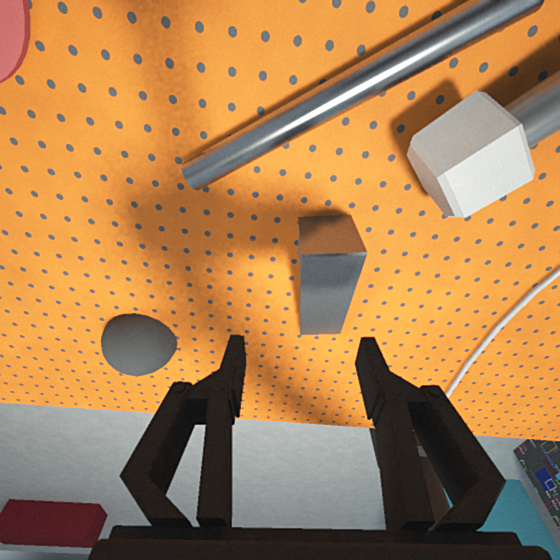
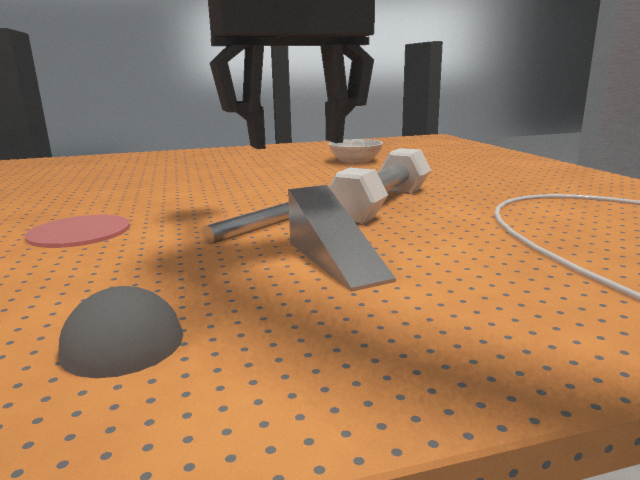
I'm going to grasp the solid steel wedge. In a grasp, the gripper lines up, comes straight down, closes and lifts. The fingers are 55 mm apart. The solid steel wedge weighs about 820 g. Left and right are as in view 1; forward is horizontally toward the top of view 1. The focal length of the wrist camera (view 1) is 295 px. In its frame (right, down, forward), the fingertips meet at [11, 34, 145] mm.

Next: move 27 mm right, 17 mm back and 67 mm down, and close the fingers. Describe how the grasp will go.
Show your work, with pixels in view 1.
Open fingertips: [294, 290] and [372, 291]
Their height above the table: 23 mm
Way in: clear.
The fingers overlap it by 11 mm from their tips.
Width at the pads: 36 mm
Once gripped, the pads press on it head-on.
Weight: about 820 g
Center of mass: [324, 277], 7 mm horizontally from the middle of where it's gripped
The pads can hold that.
Answer: It's held firmly, and lifts cleanly.

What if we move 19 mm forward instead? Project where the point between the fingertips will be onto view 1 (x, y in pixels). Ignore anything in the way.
[303, 321]

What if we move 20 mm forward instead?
[303, 319]

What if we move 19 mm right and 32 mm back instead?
[333, 388]

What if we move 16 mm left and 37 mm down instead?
[270, 300]
